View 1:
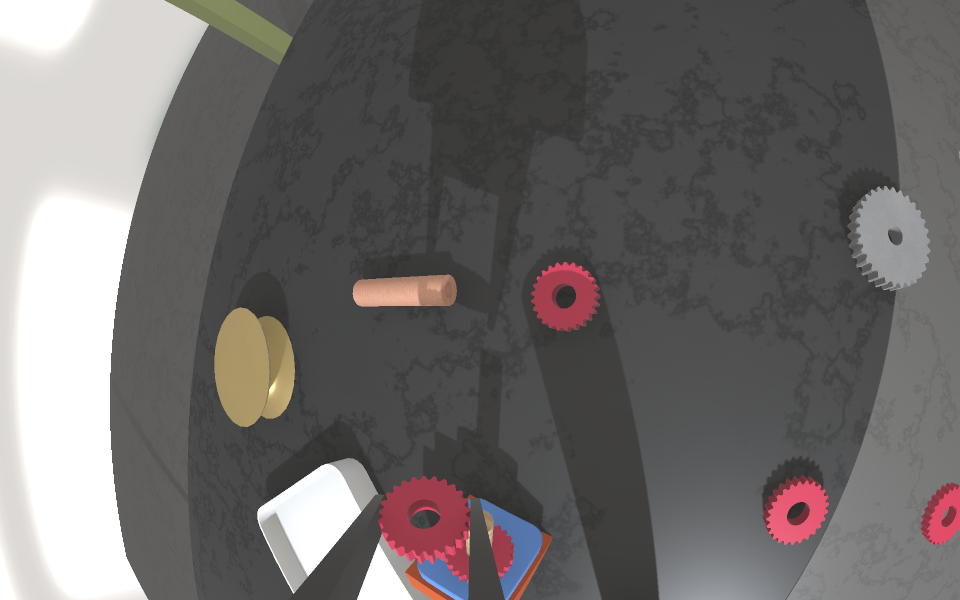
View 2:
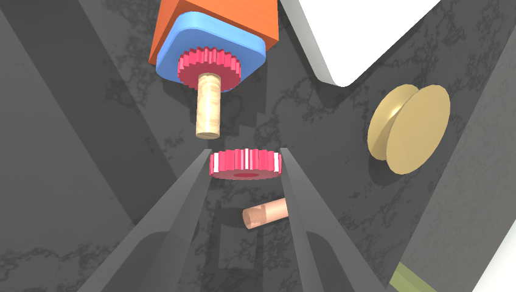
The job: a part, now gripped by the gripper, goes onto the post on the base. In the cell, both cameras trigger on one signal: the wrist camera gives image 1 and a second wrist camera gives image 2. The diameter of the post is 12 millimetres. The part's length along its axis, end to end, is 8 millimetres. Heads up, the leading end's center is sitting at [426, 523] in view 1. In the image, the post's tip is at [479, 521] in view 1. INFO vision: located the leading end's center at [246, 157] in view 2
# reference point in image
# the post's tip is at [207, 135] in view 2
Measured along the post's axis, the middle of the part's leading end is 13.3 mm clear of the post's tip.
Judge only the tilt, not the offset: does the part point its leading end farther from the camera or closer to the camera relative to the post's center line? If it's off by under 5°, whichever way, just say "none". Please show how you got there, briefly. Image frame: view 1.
Leading end at [426, 523]
10 mm back along its center line: [423, 512]
If it were straight, that would be at [423, 512]
The difference has a component of 0.0 px farther from the camera
At about 2.39 px/mm, that's 0.0 / 2.39 = 0.0 mm
Its tail end leans asin(0.0 / 10) = 0° that way
Answer: none
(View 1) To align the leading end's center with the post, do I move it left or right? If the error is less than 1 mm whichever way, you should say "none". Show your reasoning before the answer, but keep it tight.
Leading end at [426, 523], post at [479, 521]
Gap along the axis ≈ 13.3 mm
Pushed straight on, it lands at [429, 536]
Its miss has a component of 50.9 px left
Scale that way ≈ 2.46 px/mm
Offset = 50.9 / 2.46 = 20.7 mm
Answer: Right
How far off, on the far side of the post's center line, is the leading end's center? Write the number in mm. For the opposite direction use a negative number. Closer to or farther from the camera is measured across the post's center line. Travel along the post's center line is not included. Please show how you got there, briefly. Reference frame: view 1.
View 1: leading end at [426, 523], post at [479, 521]
View 2: leading end at [246, 157], post at [207, 135]
Let g be the gap along the axis, d the offset away from view 1's camera, and s the offset to the right in view 1
s ≈ -20.7 mm
In view 1 it looks -1.2 mm out along the axis: 0.43 g + 0.9 d + 0.13 s = -1.2
In view 2 it looks 9.6 mm out along the axis: 0.96 g + 0.28 d + 0.09 s = 9.6
Solving: g = 13.3 mm, d = -4.7 mm
Answer: -4.7
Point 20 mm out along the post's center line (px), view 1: [479, 499]
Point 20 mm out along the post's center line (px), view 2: [206, 174]
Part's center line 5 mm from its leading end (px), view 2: [246, 167]
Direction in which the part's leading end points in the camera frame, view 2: [-0.02, -0.96, 0.26]
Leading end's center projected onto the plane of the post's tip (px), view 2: [246, 130]
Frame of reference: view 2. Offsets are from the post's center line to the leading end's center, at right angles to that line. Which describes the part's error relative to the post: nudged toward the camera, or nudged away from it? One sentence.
It's nudged toward the camera.
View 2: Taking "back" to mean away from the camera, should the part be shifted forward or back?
back
